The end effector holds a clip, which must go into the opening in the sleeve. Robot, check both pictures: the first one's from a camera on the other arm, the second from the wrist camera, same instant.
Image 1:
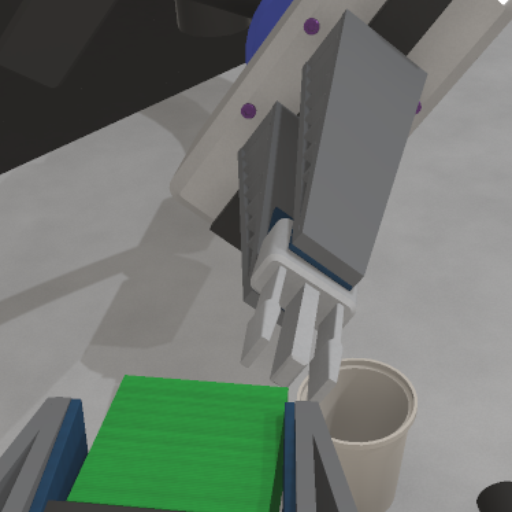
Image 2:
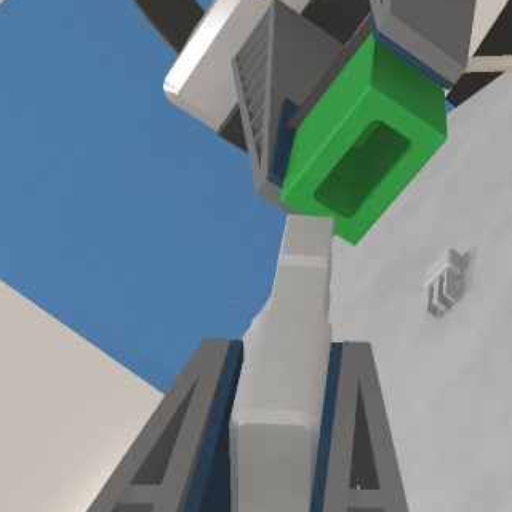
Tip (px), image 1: (288, 373)
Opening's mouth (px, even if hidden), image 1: (207, 418)
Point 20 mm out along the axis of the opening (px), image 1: (228, 345)
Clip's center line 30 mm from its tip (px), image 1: (305, 286)
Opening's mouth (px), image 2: (361, 170)
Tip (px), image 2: (309, 258)
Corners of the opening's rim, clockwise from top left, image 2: (375, 116), (415, 143), (349, 221), (309, 196)
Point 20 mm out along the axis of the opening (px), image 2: (354, 239)
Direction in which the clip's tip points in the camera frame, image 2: [-0.02, -0.51, 0.86]
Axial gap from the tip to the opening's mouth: 12 mm
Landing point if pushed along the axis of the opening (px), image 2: (316, 217)
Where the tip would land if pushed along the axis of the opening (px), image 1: (280, 419)

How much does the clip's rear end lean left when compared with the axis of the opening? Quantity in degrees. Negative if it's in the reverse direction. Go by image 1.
-1

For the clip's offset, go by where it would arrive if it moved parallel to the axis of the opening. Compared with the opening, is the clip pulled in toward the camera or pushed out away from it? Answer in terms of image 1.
Pulled in

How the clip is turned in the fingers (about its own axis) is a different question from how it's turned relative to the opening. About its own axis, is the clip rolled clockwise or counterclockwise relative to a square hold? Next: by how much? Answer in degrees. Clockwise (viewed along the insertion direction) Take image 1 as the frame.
Clockwise, 3 deg

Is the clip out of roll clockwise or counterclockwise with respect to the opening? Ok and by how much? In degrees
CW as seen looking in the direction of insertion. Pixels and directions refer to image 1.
Counterclockwise, 32 deg

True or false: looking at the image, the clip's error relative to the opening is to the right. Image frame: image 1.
True

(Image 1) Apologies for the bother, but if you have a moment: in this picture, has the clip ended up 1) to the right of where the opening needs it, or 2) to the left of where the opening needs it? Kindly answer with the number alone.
1

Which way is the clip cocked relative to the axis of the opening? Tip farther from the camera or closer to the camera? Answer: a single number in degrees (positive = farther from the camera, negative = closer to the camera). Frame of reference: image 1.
-1

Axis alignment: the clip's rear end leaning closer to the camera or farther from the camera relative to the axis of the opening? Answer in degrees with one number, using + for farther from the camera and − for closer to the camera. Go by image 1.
+1
